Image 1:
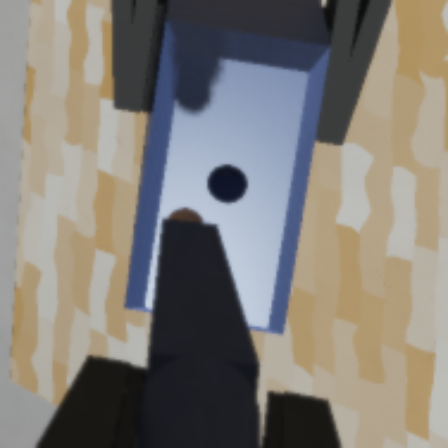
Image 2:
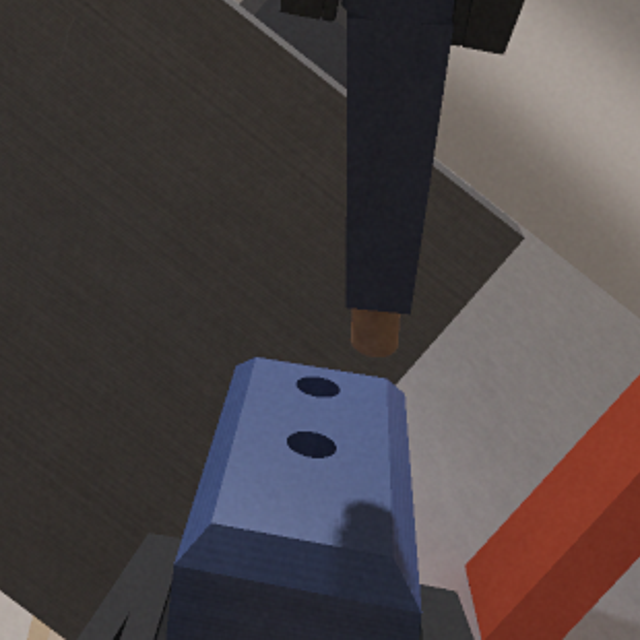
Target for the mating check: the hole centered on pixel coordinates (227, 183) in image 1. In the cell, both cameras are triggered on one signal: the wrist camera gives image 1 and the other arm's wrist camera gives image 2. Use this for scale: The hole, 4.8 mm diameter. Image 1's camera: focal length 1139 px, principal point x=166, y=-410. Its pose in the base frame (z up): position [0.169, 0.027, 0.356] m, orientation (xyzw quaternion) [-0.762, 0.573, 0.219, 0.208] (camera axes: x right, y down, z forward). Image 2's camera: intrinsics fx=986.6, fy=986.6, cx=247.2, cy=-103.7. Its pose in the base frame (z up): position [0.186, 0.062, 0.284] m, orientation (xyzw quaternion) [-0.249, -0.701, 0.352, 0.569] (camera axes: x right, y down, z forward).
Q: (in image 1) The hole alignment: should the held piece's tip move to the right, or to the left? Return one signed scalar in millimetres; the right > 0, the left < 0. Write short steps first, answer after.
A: Tip at x=184, y=228, hole at x=227, y=183
Gap along the axis ≈ 10.8 mm
Pushed straight in, it lands at x=187, y=169
Its miss has a component of 39.9 px to the left
Scale that way ≈ 8.5 px/mm
Offset = 39.9 / 8.5 = 4.7 mm
Answer: 4.7
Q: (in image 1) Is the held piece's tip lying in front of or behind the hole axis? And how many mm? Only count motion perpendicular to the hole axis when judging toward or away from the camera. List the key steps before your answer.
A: Image 1: tip at x=184, y=228, hole at x=227, y=183
Image 2: tip at x=374, y=343, hole at x=311, y=444
Let g be the gap along the axis, d the offset away from image 1's camera, and s the offset to the right in image 1
s ≈ -4.7 mm
In image 1 it looks 4.3 mm out along the axis: 0.54 g + 0.84 d + 0.02 s = 4.3
In image 2 it looks 9.2 mm out along the axis: 0.89 g + 0.45 d - 0.05 s = 9.2
Solving: g = 11.0 mm, d = -1.8 mm
Answer: 1.8 mm in front
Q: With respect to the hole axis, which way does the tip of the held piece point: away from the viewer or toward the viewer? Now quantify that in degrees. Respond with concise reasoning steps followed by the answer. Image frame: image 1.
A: If it were straight, the held piece would be seen about 34° from end-on
It's seen about 24° from end-on
Its rear end leans 34 - 24 = 10° toward the viewer, so its tip points away from the viewer
Answer: 10 degrees away
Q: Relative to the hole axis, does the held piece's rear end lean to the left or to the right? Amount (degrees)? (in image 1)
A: 3 degrees right
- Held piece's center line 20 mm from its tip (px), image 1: x=191, y=331
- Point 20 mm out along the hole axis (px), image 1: x=228, y=304
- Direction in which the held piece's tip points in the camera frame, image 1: [-0.02, 0.09, 1.00]
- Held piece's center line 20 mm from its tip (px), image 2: x=388, y=142
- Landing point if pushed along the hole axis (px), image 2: x=362, y=458
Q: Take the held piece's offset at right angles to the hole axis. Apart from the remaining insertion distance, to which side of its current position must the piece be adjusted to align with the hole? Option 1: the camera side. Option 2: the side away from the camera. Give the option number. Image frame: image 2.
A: 2
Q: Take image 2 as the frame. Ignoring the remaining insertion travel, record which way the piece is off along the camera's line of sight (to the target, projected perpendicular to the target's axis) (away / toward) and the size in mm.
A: Toward, 0.9 mm
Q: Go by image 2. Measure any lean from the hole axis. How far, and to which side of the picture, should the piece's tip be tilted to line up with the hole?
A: 2° to the left
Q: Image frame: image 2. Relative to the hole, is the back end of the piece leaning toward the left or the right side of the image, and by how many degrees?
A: Toward the left side, 2 degrees
